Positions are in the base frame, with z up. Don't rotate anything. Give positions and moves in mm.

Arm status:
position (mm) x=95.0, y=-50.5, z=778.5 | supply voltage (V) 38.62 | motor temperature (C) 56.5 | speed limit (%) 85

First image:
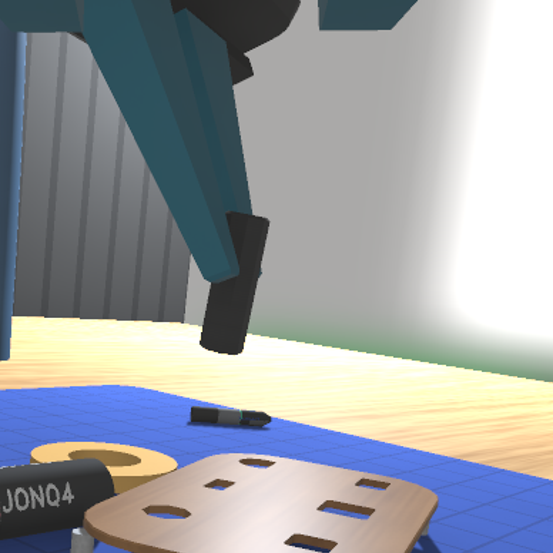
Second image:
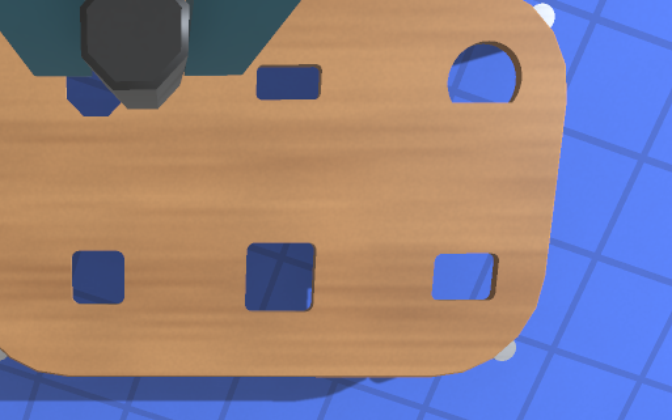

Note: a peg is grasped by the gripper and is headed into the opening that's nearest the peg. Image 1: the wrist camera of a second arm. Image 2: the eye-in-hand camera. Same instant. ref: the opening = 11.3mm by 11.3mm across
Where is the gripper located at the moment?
x=95.0, y=-50.5, z=778.5

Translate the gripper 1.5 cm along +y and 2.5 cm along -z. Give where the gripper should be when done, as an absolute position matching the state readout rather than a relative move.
x=95.0, y=-35.5, z=753.5
